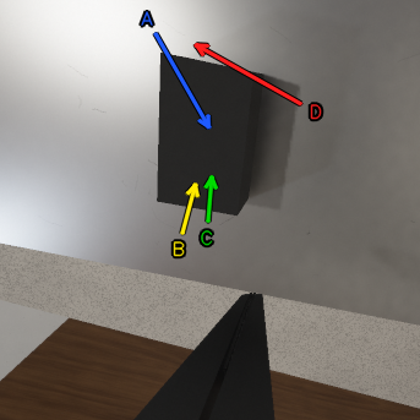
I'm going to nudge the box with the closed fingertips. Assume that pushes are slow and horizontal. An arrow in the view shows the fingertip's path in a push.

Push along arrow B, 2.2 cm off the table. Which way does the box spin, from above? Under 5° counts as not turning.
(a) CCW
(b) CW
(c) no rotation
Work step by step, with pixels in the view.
The push goes from (182, 232) to (195, 185).
In the view, it goes mostly up.
The center of mass is at (211, 136). Projected to the push's height, it's at (206, 139).
The push's line passes through the center of mass.
Pushing up, through the center of mass, slides it with almost no turn.
Answer: c
